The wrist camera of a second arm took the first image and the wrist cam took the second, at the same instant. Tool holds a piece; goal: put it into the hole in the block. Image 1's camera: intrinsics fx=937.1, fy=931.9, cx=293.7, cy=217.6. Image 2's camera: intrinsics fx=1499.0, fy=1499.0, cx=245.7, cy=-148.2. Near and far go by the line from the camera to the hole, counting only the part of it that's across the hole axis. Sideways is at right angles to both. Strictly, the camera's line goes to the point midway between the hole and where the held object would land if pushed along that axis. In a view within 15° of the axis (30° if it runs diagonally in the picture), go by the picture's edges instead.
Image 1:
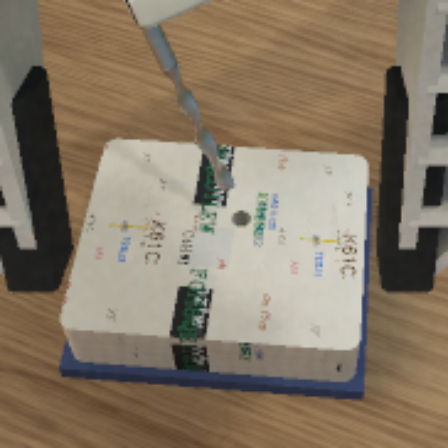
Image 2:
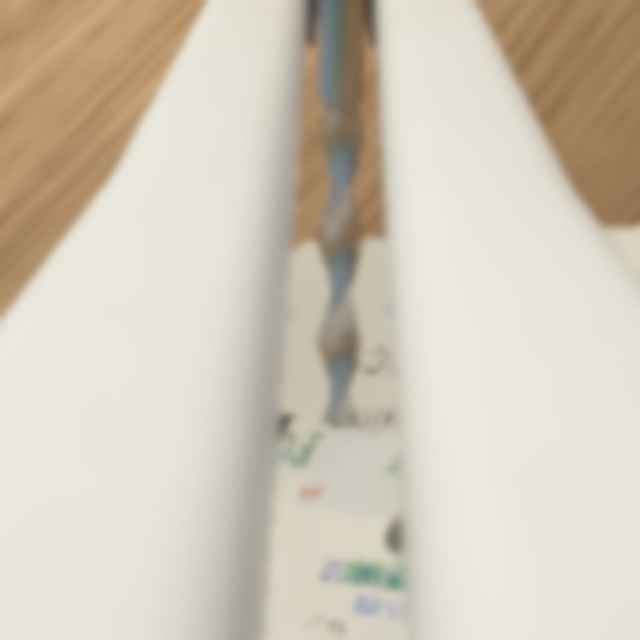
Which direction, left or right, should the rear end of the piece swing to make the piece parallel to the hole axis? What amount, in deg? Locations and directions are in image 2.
left, 31 degrees
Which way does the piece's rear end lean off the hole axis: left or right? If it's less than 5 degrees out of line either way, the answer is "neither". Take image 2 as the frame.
right
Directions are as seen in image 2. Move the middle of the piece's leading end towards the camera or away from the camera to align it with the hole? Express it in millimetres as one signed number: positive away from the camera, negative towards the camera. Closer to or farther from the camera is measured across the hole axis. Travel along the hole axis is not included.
-2.7
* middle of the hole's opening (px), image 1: (241, 218)
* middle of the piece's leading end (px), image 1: (227, 188)
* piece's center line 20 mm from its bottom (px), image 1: (195, 121)
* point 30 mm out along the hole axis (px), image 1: (236, 146)
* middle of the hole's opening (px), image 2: (405, 532)
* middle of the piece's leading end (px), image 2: (338, 415)
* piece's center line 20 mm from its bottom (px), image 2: (339, 239)
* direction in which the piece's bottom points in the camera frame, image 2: [0.01, 0.97, 0.25]
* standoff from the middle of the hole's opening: 14.8 mm
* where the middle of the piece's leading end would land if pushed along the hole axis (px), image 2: (405, 507)
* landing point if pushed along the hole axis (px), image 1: (230, 221)
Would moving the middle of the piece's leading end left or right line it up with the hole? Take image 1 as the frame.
right
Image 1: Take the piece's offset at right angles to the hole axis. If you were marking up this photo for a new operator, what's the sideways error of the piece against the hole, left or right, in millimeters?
Left, 3.0 mm
